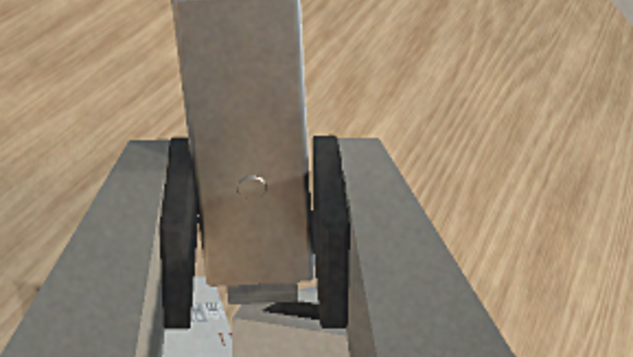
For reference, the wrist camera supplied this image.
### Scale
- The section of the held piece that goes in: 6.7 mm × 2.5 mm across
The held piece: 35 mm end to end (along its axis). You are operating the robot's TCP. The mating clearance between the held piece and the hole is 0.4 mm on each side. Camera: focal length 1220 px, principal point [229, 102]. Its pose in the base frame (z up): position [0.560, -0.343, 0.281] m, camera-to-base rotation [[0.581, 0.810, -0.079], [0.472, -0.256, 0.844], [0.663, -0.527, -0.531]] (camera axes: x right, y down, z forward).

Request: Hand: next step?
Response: Swing the held piece's back end 5 deg to the right and 19 deg away from the viewer, pivoting on its tip. Roll it 16 deg clockwise, as seen from its back end. Move the held piece 4.0 mm to the right and 1.2 mm toward the viewer. Then guide it straight in.
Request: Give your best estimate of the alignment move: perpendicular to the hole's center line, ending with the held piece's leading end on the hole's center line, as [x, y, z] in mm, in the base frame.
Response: [2.8, 0.6, 3.1]
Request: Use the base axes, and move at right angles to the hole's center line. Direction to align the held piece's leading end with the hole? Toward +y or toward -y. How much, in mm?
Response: +y, 0.6 mm
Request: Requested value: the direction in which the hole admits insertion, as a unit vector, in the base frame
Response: [0.74, 0.00, -0.68]
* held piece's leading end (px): [263, 294]
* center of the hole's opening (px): [304, 309]
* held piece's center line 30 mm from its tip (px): [240, 30]
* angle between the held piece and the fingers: 78 deg
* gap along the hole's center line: 0.8 mm
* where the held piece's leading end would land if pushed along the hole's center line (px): [263, 302]
